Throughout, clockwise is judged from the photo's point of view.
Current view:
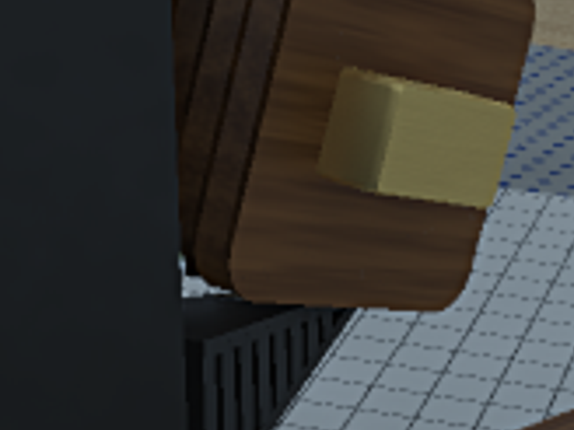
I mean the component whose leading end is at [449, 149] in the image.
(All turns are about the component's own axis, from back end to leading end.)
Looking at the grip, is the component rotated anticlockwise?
No
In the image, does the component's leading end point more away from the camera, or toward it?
Toward
